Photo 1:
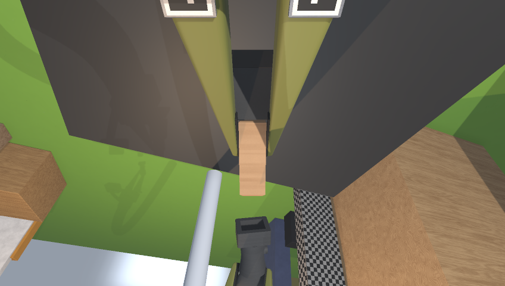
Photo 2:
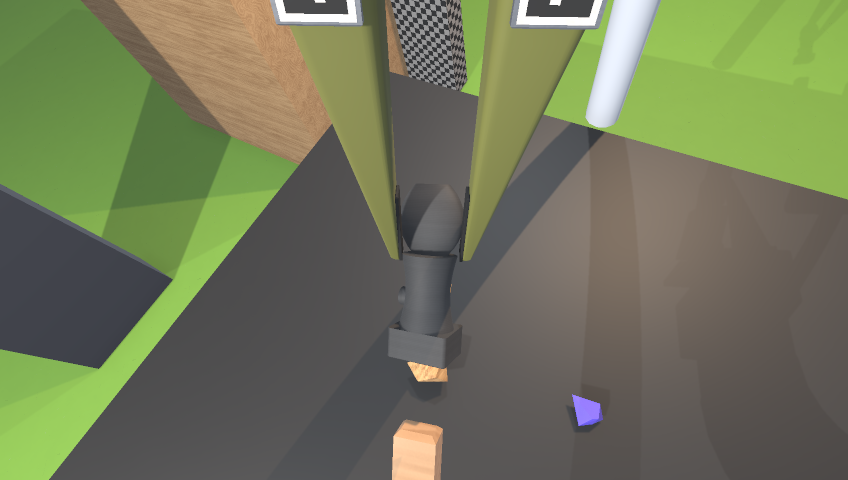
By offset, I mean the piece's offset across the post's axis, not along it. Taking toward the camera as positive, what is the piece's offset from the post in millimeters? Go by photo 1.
-4.1 mm
